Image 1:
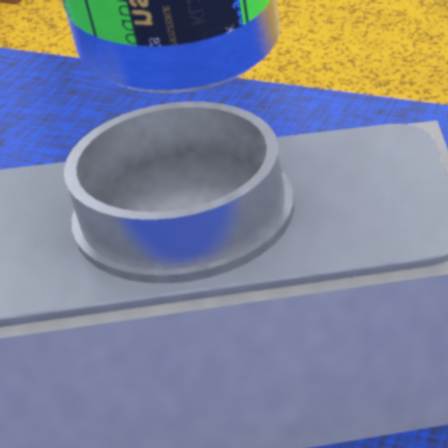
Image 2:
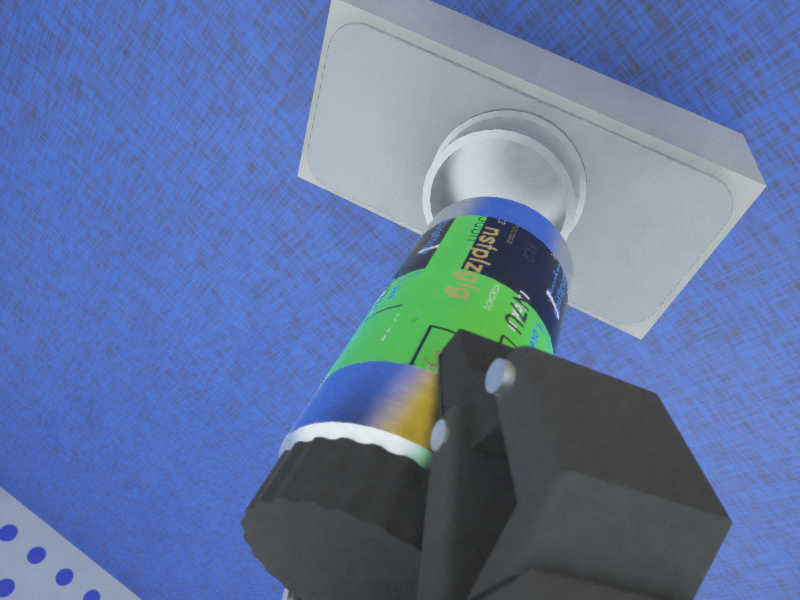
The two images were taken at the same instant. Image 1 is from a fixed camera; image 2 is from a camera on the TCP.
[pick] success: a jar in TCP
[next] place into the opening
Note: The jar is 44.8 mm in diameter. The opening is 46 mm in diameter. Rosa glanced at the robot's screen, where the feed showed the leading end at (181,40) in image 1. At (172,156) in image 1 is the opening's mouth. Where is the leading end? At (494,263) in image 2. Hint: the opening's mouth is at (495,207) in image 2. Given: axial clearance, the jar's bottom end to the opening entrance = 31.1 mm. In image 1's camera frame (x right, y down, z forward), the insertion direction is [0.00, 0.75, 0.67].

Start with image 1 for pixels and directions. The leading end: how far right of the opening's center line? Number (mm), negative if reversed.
8

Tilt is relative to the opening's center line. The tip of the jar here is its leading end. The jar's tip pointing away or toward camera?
away

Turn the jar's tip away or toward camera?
toward
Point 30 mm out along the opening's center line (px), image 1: (147,45)
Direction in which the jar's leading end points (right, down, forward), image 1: [-0.03, 0.69, 0.72]
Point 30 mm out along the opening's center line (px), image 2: (473,247)
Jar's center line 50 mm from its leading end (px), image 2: (442,382)
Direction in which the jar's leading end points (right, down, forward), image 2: [0.36, -0.59, 0.72]
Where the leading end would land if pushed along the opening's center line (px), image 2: (514,220)
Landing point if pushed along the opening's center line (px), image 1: (204,154)
